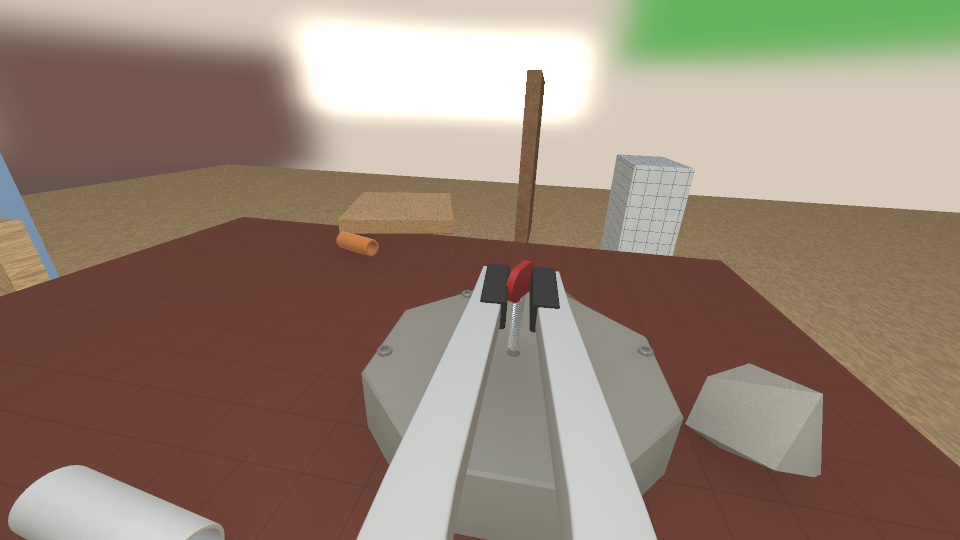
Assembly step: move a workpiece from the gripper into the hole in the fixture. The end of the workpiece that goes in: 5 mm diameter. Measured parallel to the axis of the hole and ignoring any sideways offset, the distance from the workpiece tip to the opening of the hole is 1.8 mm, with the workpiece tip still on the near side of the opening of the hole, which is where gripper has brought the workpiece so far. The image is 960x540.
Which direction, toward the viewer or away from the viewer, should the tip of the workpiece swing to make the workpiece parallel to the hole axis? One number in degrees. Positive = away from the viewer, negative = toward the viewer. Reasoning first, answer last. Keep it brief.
Tip at (513, 347)
30 mm back along its center line: (520, 283)
If it were straight, that would be at (518, 282)
The difference has a component of 1.7 px toward the viewer
At about 1.12 px/mm, that's 1.7 / 1.12 = 1.5 mm
Its top leans asin(1.5 / 30) = 3° that way, so its tip points away from the viewer
Answer: -3

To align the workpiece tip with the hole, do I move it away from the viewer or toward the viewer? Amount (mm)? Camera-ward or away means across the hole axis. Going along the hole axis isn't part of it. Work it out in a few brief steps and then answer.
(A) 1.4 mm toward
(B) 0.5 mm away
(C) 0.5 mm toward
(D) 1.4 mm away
Tip at (513, 347), hole at (513, 352)
Gap along the axis ≈ 1.8 mm
Pushed straight in, it lands at (512, 350)
Its miss has a component of 2.0 px away from the viewer
Scale that way ≈ 1.44 px/mm
Offset = 2.0 / 1.44 = 1.4 mm
Answer: A

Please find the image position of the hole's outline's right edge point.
(519, 353)

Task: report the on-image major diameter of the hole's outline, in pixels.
13 px

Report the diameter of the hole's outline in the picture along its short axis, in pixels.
8 px

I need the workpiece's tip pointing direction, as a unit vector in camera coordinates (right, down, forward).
[-0.04, 0.89, 0.45]

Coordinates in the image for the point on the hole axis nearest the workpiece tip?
(513, 349)

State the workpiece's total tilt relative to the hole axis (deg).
3°
